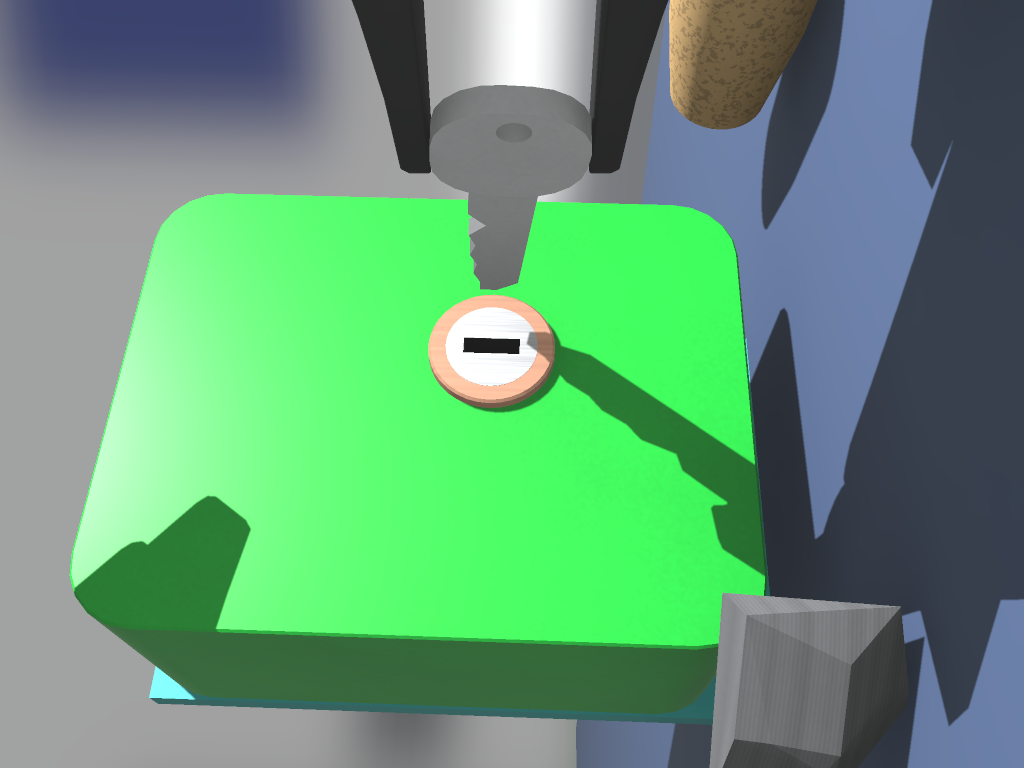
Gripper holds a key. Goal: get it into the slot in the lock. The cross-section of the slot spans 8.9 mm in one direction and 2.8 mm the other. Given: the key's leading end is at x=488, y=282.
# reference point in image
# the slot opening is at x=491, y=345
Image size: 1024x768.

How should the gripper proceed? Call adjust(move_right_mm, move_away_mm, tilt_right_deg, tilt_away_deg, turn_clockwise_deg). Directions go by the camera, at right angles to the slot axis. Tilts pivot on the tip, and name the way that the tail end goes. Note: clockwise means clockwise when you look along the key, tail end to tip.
adjust(0.1, -6.3, -4, 12, 2)
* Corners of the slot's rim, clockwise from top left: x=464, y=337, x=520, y=339, x=519, y=354, x=463, y=352
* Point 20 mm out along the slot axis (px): x=488, y=271
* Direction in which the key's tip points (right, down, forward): [-0.08, 0.30, 0.95]
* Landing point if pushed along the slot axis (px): x=489, y=312
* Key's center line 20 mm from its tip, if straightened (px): x=484, y=197
